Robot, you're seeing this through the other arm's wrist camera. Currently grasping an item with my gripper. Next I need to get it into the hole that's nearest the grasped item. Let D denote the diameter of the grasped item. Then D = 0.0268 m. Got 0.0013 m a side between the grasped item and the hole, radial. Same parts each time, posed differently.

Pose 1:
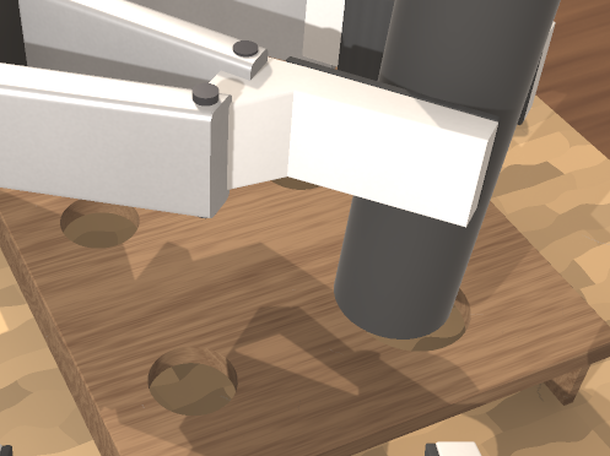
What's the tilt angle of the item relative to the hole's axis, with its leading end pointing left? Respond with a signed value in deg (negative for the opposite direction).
2
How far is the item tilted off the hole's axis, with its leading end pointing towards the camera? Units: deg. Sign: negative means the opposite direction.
-1
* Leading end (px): [392, 294]
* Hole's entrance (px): [410, 306]

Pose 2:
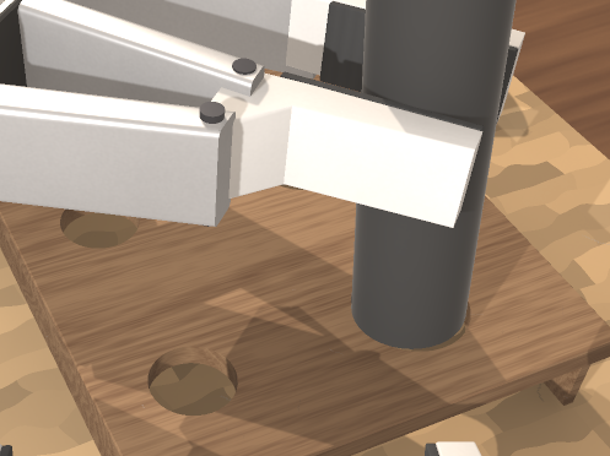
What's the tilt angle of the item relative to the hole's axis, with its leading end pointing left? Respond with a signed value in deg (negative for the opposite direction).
-6
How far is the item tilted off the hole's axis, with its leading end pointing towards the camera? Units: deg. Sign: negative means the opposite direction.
1
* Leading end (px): [408, 308]
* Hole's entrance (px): [410, 306]
